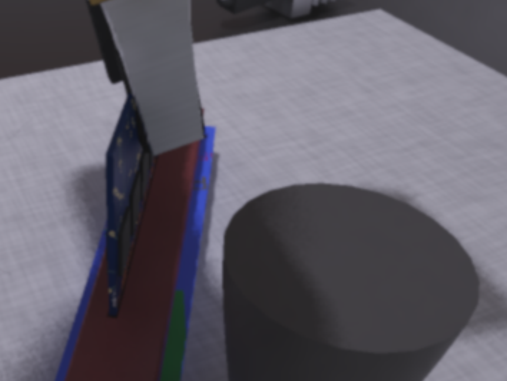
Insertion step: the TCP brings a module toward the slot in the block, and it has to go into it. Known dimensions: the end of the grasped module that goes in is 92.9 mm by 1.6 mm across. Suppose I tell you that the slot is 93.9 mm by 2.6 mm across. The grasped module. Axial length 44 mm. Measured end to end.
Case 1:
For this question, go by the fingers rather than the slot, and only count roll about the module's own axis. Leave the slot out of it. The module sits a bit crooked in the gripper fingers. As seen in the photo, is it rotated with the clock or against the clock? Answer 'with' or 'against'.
with
